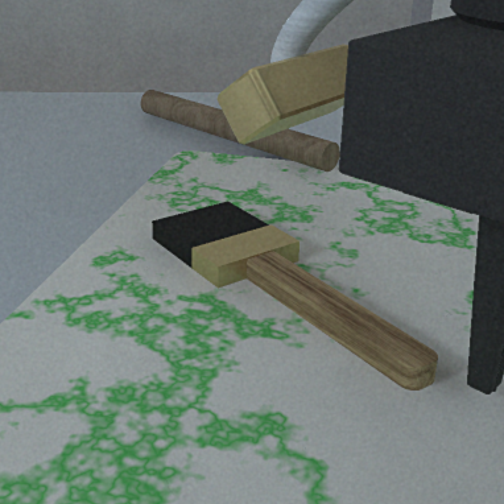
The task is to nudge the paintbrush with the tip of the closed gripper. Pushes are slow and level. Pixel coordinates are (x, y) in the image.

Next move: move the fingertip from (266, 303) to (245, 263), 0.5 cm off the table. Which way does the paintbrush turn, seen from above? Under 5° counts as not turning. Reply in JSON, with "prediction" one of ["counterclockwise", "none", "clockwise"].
{"prediction": "none"}
